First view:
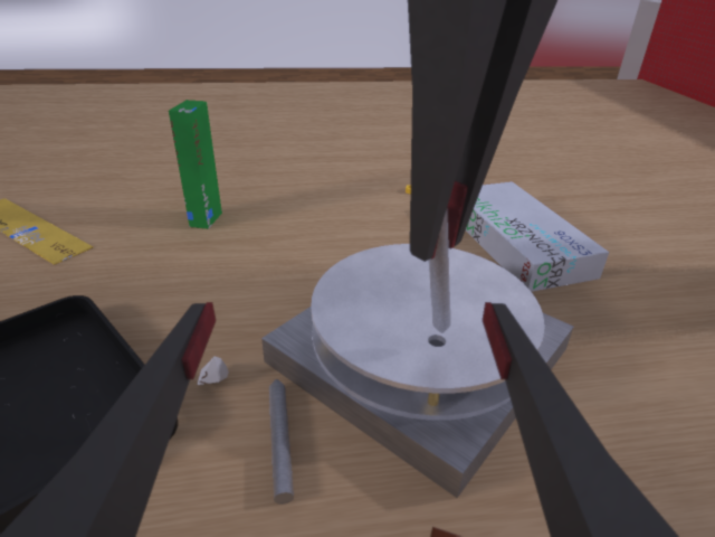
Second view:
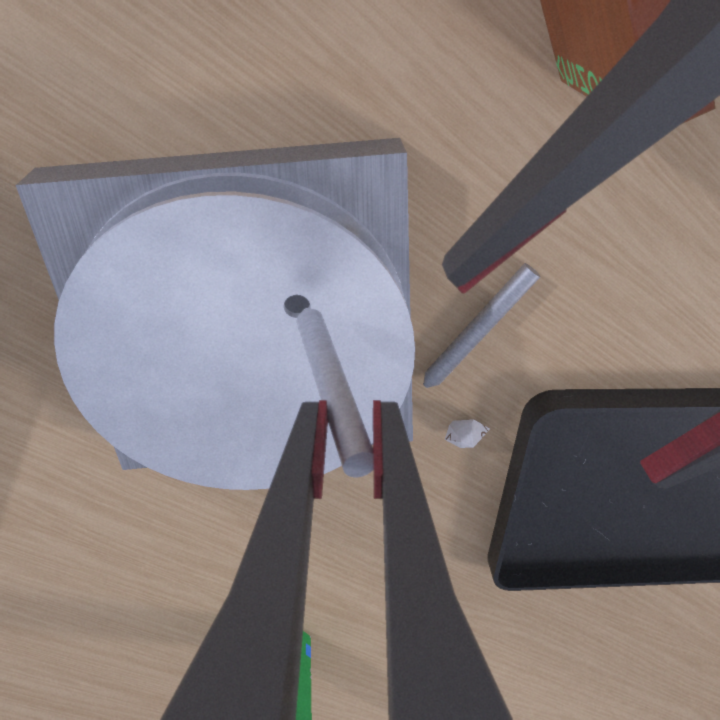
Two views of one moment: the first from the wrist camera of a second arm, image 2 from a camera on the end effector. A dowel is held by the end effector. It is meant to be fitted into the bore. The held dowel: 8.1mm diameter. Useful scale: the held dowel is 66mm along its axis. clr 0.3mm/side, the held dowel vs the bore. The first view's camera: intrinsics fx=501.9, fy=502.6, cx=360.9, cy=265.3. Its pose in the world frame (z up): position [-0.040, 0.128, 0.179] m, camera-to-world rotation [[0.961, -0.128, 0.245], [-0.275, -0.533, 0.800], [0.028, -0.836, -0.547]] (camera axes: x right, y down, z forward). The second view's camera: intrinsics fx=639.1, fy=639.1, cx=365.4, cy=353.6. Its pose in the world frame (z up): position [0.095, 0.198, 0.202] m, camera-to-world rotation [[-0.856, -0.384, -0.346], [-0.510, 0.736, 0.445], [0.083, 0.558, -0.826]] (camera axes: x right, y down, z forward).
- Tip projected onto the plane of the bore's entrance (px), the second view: (306, 295)
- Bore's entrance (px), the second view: (297, 306)
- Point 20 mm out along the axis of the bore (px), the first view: (441, 307)
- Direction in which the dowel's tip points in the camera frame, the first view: [0.13, 0.78, 0.62]
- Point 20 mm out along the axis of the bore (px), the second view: (296, 339)
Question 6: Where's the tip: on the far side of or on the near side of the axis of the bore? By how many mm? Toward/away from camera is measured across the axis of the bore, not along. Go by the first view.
5 mm to the near side
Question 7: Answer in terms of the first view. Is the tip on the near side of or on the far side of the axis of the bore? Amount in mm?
5 mm to the near side
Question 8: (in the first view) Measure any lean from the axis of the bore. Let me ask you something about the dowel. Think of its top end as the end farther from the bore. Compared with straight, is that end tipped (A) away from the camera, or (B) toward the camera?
B
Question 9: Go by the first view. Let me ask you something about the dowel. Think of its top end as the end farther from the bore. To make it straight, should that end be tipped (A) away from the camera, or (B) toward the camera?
A
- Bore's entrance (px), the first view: (436, 340)
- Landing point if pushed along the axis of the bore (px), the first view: (439, 348)
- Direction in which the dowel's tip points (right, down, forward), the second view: [-0.26, -0.59, 0.77]
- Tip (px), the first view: (442, 331)
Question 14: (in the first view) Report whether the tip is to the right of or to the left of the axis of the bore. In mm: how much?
2 mm right
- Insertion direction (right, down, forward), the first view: [-0.03, 0.84, 0.55]
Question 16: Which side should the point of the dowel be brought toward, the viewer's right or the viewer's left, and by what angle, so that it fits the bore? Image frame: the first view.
The viewer's left, 8°
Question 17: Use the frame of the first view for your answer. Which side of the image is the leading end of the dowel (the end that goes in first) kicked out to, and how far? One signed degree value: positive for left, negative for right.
-8°
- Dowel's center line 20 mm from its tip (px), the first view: (440, 298)
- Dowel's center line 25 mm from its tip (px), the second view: (323, 359)
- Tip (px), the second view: (306, 311)
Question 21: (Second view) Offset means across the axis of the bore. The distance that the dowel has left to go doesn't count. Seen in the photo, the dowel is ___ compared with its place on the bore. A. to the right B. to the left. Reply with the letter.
A
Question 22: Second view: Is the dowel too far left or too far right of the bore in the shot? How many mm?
Right, 3 mm
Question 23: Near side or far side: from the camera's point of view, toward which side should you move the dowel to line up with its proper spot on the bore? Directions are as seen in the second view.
Far side
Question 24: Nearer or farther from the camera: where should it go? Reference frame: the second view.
farther
